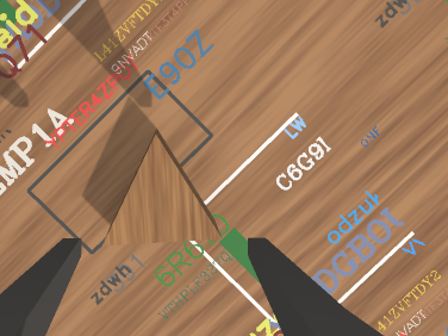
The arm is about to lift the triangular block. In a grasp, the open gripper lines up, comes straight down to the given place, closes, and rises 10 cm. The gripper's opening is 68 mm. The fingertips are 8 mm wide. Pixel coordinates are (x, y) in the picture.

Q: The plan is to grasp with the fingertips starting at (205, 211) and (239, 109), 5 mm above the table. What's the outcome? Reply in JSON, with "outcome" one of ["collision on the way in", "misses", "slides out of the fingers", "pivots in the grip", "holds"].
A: {"outcome": "collision on the way in"}
